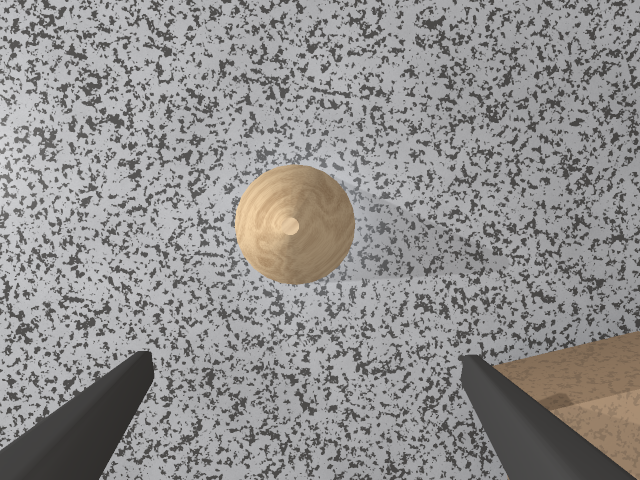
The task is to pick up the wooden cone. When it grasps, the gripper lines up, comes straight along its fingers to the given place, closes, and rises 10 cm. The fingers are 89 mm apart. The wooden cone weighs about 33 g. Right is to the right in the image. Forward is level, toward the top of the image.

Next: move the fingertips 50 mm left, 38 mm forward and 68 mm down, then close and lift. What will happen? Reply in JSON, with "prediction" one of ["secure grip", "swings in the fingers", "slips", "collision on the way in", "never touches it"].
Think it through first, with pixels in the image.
Open fingertips: (103, 227) and (297, 230)
Their height above the table: 25 mm
Way in: a finger hits the wooden cone at (295, 234).
Answer: {"prediction": "collision on the way in"}

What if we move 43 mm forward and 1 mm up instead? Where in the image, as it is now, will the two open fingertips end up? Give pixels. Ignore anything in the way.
(147, 213) and (466, 219)

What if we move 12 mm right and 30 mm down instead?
(219, 333) and (460, 336)

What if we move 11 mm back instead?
(153, 401) and (461, 403)
